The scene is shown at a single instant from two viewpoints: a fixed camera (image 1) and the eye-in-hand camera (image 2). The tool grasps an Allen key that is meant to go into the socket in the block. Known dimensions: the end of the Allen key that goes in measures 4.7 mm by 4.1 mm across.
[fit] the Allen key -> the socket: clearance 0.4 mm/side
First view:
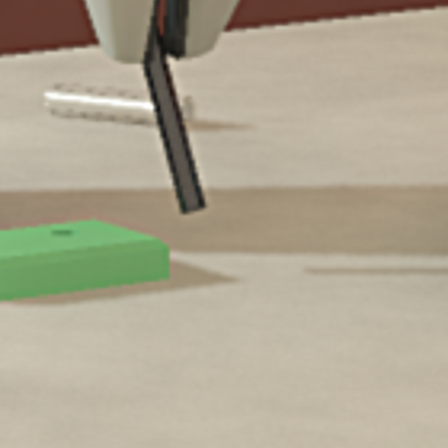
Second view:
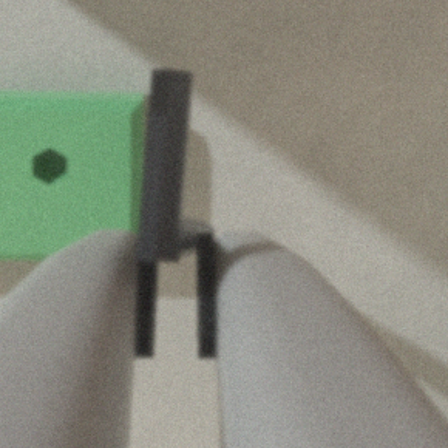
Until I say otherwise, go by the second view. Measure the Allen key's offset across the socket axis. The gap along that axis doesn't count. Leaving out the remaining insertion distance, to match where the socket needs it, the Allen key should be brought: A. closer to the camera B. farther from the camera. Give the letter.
A
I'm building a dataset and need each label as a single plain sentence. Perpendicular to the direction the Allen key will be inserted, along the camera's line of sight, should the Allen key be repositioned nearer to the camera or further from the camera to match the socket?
It should be repositioned nearer to the camera.
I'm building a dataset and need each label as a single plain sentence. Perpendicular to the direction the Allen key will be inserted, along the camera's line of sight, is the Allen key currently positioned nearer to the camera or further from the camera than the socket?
It is positioned further from the camera.
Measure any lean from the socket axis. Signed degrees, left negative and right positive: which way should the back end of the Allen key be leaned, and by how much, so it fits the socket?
+9°
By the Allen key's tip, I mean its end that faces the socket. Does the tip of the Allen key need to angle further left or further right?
Further left
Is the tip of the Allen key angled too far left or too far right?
Too far right
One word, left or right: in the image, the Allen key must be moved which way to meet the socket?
left
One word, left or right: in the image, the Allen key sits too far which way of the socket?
right
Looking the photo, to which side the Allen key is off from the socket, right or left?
Right
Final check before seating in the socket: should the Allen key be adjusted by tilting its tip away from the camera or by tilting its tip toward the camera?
It should be adjusted by tilting its tip 16° toward the camera.
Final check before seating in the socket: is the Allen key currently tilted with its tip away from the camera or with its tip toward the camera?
It is tilted with its tip 16° away from the camera.
